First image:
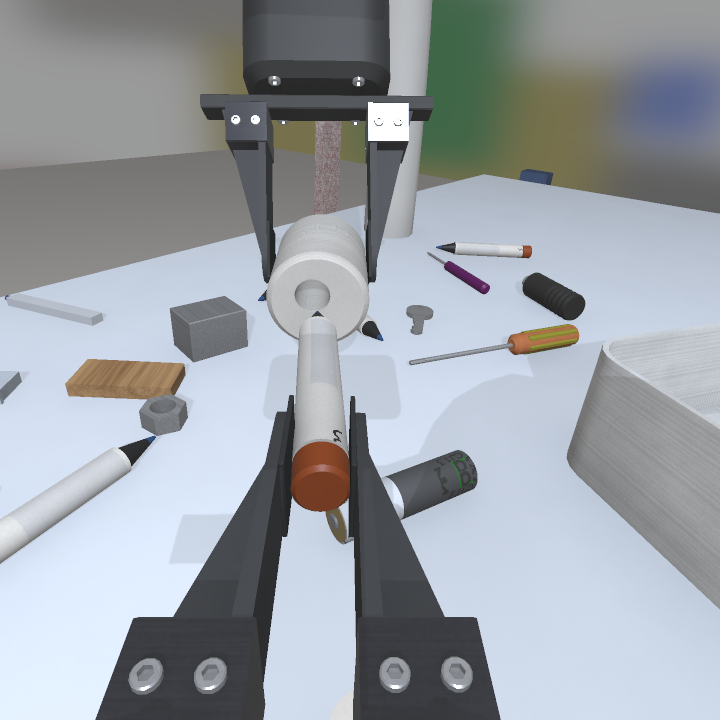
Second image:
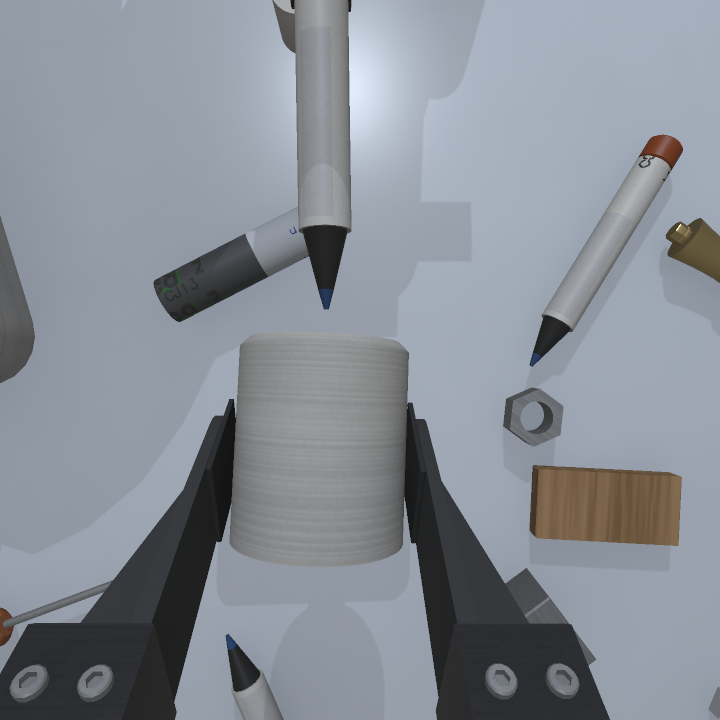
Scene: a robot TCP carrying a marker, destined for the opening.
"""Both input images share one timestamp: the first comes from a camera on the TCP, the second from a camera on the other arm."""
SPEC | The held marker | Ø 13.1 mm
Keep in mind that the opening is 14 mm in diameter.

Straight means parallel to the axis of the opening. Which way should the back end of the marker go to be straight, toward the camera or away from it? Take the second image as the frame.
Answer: Away from the camera, by 5°.

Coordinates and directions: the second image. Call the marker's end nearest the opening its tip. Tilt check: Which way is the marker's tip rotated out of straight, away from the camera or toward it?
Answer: The tip is rotated 5° away from the camera.

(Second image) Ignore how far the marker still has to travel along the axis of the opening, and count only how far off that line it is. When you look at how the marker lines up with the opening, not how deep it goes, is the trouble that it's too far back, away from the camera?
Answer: Yes

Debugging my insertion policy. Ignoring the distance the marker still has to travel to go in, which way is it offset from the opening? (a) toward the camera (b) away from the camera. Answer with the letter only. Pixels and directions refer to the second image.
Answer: b

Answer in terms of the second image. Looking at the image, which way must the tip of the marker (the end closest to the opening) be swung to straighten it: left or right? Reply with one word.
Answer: left

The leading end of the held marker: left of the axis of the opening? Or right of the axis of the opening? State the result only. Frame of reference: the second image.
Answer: Left

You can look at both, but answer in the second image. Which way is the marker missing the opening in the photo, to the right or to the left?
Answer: It's missing it to the left.

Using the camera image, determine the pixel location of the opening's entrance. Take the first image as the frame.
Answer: (312, 295)

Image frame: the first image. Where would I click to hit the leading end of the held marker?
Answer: (317, 312)

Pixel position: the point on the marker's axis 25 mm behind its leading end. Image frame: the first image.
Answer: (318, 340)

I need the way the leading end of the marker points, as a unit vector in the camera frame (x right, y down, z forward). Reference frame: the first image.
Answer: [-0.08, -0.46, 0.88]

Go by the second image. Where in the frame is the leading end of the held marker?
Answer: (326, 309)

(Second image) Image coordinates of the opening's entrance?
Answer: (333, 340)

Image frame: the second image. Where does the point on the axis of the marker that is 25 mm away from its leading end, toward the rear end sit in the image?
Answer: (324, 207)

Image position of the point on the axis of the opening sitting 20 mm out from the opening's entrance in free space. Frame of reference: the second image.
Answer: (337, 258)

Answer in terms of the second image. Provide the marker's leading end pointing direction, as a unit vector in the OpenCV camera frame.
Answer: [0.01, 1.00, 0.03]

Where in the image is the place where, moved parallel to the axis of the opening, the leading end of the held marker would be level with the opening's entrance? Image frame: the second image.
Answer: (324, 341)

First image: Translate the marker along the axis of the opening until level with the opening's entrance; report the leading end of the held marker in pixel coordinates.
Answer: (318, 303)

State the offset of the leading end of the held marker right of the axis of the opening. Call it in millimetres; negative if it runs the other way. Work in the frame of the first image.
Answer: 2.6
